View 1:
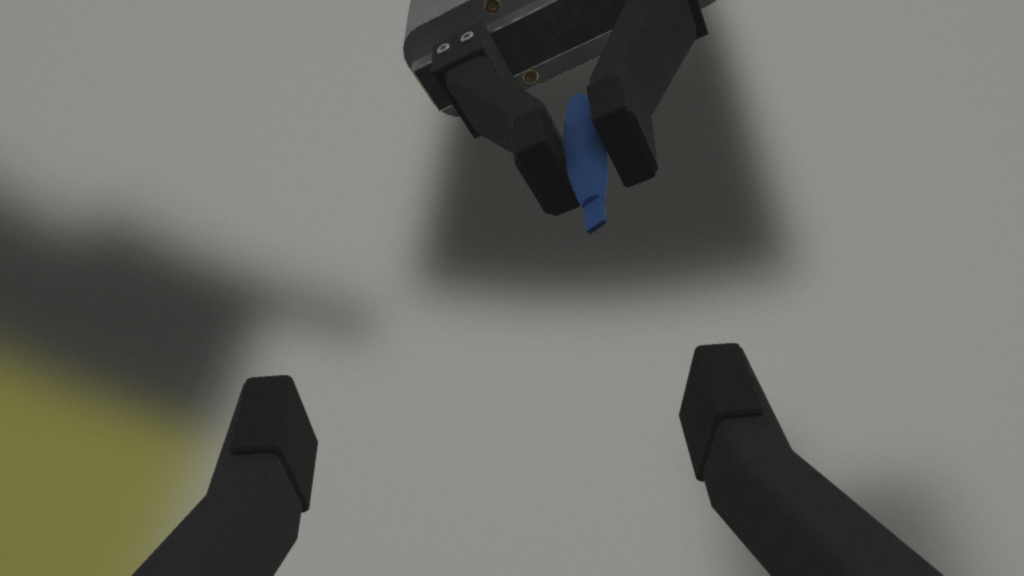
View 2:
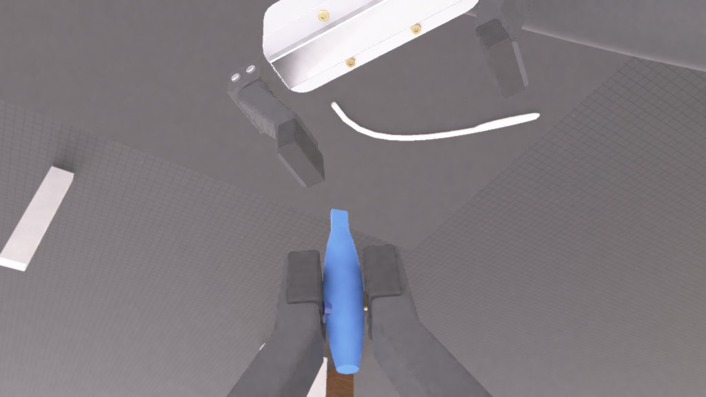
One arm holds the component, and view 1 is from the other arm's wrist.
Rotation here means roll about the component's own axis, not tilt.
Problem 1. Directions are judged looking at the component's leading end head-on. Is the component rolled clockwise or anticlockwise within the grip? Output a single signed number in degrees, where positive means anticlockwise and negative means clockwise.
18

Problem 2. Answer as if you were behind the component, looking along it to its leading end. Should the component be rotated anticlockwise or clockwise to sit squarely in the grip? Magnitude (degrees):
18° anticlockwise
